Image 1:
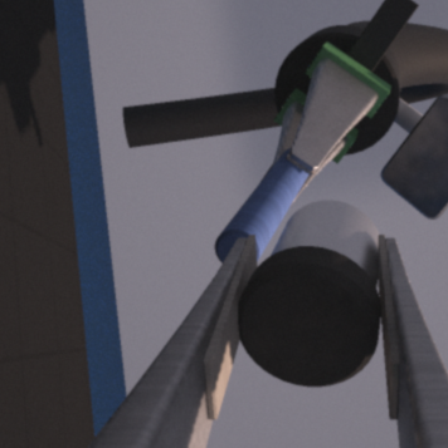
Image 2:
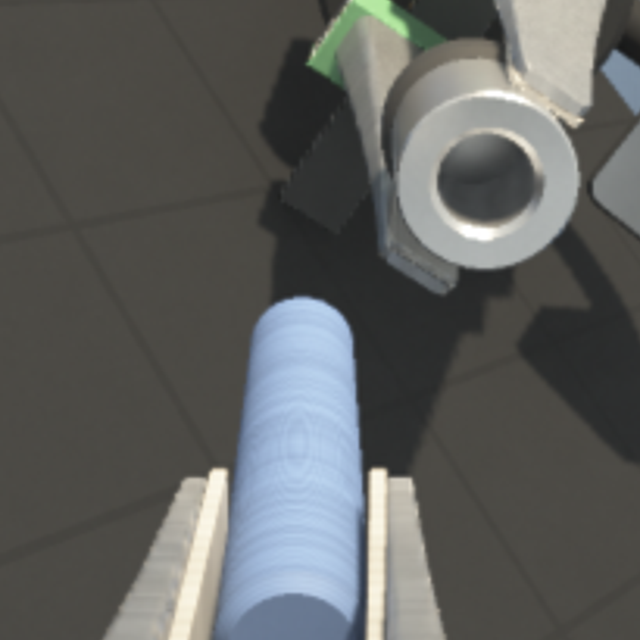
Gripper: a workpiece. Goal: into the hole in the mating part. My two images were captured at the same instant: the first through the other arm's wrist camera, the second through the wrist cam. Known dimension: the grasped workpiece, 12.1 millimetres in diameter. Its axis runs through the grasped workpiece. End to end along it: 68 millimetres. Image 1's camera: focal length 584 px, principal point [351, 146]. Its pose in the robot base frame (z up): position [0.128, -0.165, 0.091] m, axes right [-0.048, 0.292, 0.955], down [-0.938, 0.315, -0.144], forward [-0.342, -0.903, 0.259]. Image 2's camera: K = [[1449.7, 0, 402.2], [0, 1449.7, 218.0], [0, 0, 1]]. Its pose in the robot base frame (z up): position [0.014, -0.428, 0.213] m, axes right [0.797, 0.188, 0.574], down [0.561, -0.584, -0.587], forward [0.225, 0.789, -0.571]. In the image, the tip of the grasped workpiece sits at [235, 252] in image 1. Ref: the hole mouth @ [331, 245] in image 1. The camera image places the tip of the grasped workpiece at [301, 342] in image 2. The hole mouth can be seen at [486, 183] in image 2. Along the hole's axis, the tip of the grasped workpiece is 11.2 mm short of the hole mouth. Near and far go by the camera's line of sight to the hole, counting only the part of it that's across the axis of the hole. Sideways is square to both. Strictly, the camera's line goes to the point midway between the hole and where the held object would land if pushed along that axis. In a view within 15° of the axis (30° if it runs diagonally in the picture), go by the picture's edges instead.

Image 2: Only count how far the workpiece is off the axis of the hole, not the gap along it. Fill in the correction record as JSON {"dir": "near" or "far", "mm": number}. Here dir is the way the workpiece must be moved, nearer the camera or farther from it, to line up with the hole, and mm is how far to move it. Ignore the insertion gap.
{"dir": "near", "mm": 15.4}
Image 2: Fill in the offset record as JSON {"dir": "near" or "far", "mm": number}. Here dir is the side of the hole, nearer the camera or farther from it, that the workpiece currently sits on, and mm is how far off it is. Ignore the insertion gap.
{"dir": "far", "mm": 15.4}
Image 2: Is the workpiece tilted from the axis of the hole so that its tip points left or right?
left
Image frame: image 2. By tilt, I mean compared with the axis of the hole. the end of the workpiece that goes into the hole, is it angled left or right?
left
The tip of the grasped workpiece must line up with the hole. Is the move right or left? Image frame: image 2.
right
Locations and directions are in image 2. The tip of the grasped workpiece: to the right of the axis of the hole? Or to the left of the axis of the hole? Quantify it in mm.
23.8 mm left
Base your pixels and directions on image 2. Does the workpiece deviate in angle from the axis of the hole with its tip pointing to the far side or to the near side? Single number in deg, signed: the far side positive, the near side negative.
1
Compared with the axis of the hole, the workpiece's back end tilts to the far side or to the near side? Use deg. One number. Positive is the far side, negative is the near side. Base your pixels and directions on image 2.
-1
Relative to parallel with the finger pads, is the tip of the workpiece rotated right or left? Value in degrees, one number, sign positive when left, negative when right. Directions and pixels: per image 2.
3
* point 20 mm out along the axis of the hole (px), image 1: [342, 209]
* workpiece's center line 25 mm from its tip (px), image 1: [263, 211]
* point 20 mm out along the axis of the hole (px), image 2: [500, 229]
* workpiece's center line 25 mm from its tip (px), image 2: [299, 425]
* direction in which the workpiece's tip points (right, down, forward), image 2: [-0.06, -0.26, 0.96]
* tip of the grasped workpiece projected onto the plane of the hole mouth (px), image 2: [305, 310]
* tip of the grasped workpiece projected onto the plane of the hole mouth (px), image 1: [221, 275]
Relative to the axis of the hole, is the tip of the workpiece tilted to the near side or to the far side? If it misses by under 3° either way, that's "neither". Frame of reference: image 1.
neither
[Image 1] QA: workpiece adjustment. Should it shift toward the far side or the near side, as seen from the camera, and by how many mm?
Near side, 19.7 mm
